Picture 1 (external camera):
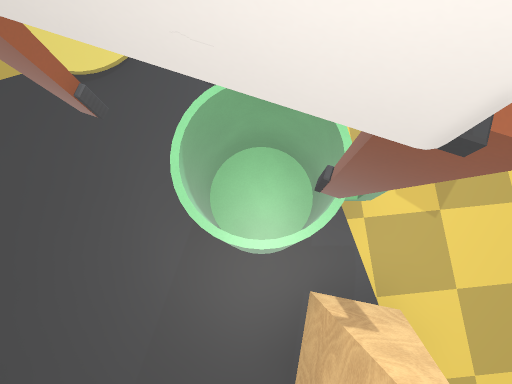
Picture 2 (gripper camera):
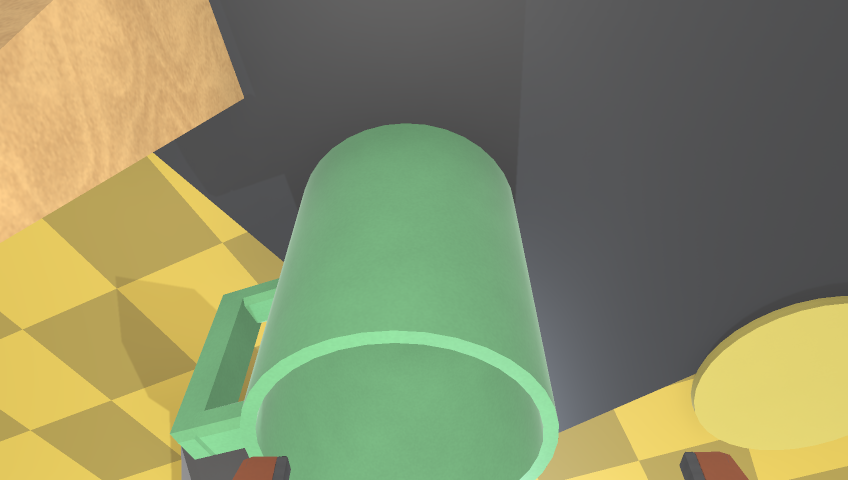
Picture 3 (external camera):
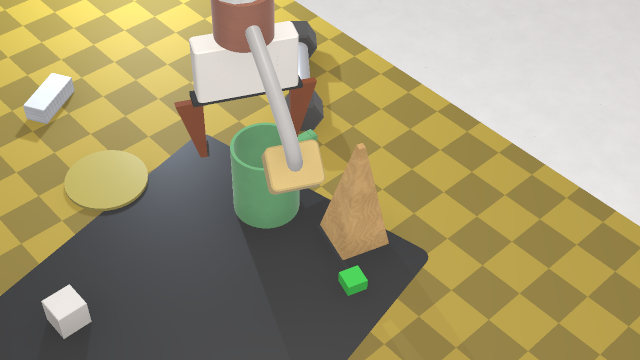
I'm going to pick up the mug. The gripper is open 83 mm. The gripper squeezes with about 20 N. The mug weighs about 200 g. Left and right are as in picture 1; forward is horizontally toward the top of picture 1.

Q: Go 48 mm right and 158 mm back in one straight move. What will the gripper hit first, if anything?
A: The pyramid
